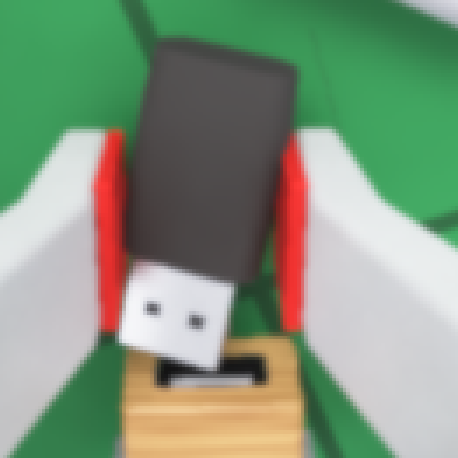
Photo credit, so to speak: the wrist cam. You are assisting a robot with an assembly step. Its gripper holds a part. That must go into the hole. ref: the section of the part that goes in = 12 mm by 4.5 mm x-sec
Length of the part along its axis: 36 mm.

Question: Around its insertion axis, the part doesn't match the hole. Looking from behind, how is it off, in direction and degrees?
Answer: Clockwise by 16°

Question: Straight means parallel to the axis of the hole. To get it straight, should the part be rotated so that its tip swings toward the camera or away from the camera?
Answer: Away from the camera

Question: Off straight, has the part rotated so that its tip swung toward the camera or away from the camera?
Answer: Toward the camera

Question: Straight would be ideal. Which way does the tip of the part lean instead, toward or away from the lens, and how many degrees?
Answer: Toward the lens, 4°

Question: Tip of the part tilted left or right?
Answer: Left

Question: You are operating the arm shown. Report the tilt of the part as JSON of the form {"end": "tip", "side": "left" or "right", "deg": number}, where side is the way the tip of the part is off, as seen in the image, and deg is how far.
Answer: {"end": "tip", "side": "left", "deg": 12}

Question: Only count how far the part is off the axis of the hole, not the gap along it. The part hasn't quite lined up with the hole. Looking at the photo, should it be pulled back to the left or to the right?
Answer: It should be pulled back to the right.

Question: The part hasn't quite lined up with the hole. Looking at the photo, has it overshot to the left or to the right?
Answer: It has overshot to the left.

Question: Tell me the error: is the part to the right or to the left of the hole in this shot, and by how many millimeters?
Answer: To the left, 4.6 millimeters

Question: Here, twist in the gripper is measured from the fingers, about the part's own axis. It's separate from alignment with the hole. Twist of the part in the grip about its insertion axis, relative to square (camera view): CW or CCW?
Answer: CW

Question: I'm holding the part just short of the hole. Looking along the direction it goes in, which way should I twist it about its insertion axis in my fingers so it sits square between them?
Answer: Counterclockwise
